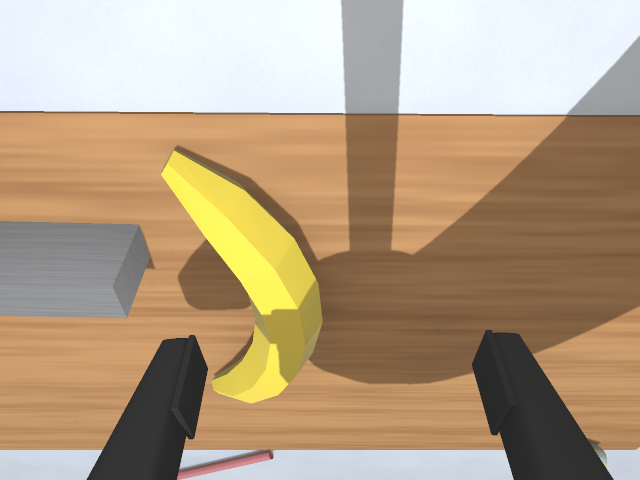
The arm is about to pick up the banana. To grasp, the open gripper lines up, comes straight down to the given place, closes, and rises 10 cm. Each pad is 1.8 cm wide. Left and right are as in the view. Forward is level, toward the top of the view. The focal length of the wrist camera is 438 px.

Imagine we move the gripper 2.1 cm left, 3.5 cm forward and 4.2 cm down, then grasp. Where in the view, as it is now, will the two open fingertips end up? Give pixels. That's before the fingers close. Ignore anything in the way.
(136, 164) and (399, 158)

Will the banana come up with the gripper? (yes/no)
no
